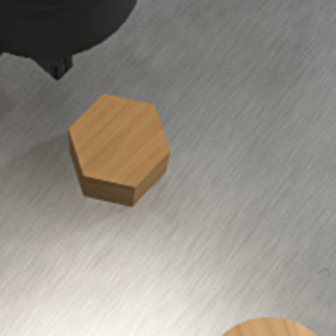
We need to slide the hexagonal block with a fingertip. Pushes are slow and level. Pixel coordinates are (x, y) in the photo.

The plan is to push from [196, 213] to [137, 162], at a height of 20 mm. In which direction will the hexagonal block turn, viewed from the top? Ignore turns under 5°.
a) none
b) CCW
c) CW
a
